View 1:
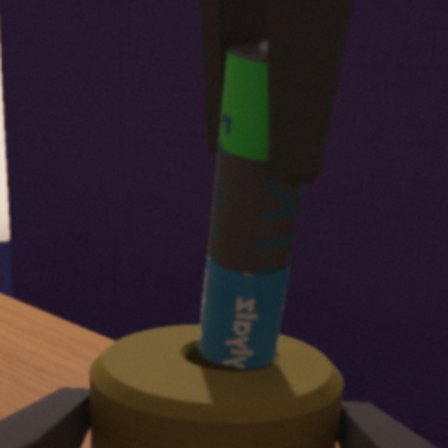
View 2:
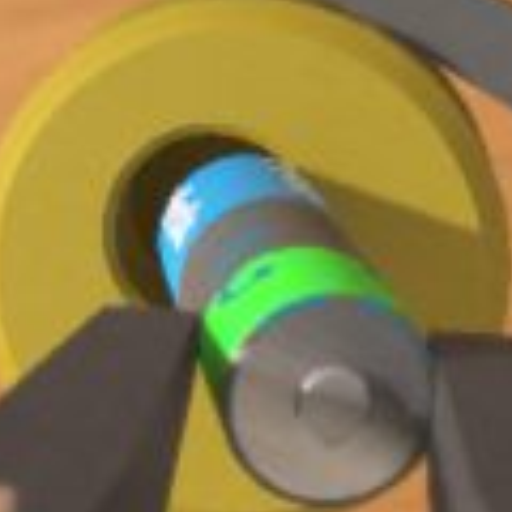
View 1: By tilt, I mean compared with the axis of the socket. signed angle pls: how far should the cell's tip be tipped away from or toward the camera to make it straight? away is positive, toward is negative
-8°
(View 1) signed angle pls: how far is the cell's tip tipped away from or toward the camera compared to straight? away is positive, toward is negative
+8°
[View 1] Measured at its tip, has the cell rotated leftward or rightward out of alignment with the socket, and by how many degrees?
Leftward, 3°
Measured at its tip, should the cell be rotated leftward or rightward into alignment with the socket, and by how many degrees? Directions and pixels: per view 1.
Rightward, 3°
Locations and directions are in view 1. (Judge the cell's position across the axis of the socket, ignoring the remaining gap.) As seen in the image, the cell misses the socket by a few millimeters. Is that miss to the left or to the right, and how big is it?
To the right, 1.3 mm
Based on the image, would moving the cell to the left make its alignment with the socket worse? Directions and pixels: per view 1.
No
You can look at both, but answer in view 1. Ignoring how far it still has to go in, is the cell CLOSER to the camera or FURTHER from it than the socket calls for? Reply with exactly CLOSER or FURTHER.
CLOSER
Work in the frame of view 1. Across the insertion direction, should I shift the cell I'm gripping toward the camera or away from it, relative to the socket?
I should shift it away from the camera.
